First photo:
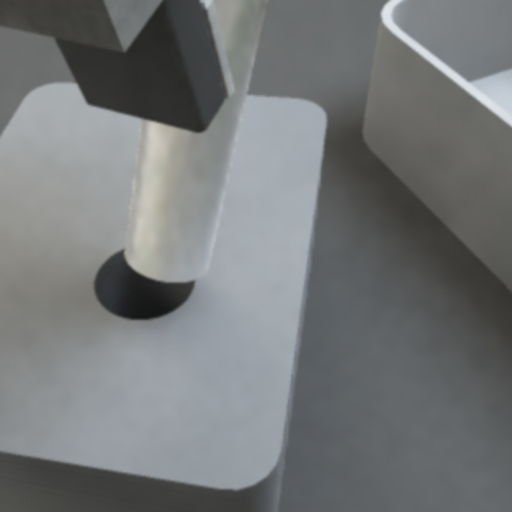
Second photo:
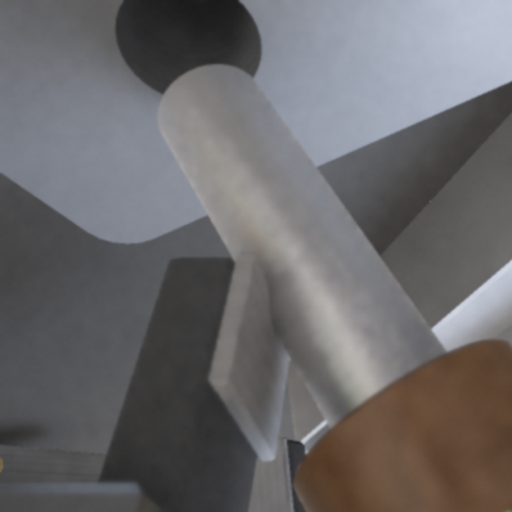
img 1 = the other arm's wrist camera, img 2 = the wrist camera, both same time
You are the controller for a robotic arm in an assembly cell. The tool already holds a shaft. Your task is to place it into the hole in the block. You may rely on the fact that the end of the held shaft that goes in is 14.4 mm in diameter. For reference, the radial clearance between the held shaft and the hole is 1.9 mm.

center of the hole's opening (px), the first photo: (144, 280)
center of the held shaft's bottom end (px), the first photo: (167, 257)
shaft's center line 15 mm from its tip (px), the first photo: (181, 176)
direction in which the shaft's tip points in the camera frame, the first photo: [-0.17, 0.79, 0.59]
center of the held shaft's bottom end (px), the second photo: (212, 113)
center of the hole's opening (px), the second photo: (192, 45)
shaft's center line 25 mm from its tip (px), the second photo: (297, 245)
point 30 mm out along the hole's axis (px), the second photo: (204, 210)
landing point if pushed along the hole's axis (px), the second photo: (209, 78)
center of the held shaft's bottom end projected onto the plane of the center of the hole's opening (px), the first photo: (171, 287)
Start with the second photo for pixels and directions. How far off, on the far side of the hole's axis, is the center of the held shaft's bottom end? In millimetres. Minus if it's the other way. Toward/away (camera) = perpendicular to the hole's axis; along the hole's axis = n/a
5
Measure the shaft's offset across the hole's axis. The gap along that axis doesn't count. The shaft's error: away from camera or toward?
Away from the camera.
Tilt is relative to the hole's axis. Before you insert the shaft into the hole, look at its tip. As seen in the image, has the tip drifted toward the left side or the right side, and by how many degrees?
The left side, 19 degrees
